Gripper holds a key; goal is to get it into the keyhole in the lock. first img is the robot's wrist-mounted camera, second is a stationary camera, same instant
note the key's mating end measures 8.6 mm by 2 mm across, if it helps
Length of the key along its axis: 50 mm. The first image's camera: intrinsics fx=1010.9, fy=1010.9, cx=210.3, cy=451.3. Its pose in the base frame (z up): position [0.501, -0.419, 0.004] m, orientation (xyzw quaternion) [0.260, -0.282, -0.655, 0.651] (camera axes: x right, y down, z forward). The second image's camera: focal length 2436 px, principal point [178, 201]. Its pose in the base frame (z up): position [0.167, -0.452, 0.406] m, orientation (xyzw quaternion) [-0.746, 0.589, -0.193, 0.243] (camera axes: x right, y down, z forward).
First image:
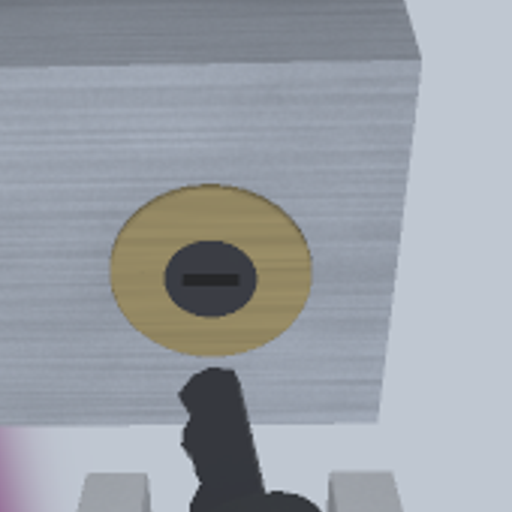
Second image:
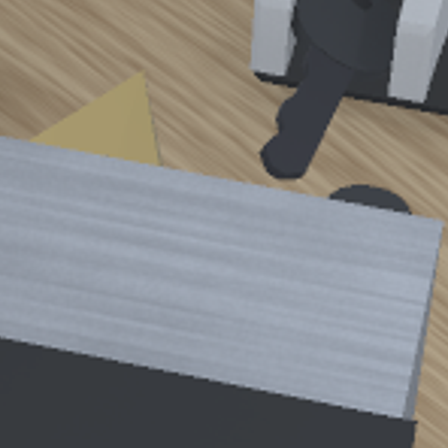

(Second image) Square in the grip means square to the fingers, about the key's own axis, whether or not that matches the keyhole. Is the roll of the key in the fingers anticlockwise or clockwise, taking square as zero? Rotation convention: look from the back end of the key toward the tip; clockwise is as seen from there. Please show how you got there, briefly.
Across its tip, its midline runs from [268, 169] to [282, 177]
Square in the fingers, that would run from [267, 171] to [283, 175]
So it's rolled about 23° anticlockwise
Answer: anticlockwise

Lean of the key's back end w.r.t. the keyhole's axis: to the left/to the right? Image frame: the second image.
right

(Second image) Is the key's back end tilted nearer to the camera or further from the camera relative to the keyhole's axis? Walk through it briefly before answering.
Tip at [275, 173]
30 mm back along its center line: [330, 60]
If it were straight, that would be at [312, 34]
The difference has a component of 17.8 px further from the camera
At about 3.78 px/mm, that's 17.8 / 3.78 = 4.7 mm
Its back end leans asin(4.7 / 30) = 9° that way, so its tip points nearer to the camera
Answer: further

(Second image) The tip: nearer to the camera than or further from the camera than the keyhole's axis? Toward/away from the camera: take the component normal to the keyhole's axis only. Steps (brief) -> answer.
The second image: tip at [275, 173], keyhole at [237, 301]
The first image: tip at [204, 376], keyhole at [210, 280]
Let g be the gap along the axis, d the offset away from the second image's camera, and s the offset to the right in the second image
s ≈ 0.5 mm
In the second image it looks 21.6 mm out along the axis: 0.84 g - 0.55 d = 21.6
In the first image it looks 12.7 mm out along the axis: 0.58 g - 0.8 d - 0.14 s = 12.7
Solving: g = 29.1 mm, d = 5.1 mm
Answer: further

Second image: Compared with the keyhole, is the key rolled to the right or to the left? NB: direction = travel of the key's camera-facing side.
right
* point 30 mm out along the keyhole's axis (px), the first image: [206, 409]
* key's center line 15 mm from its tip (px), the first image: [216, 440]
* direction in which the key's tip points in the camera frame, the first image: [-0.10, -0.57, 0.82]
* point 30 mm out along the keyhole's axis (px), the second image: [278, 149]
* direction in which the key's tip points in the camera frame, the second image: [-0.34, 0.64, -0.69]
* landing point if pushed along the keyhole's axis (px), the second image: [236, 319]
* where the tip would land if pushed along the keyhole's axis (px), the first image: [208, 252]

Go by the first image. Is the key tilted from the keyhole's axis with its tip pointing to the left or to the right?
left

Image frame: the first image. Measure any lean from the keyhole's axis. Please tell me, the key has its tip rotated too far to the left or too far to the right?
Too far to the left.
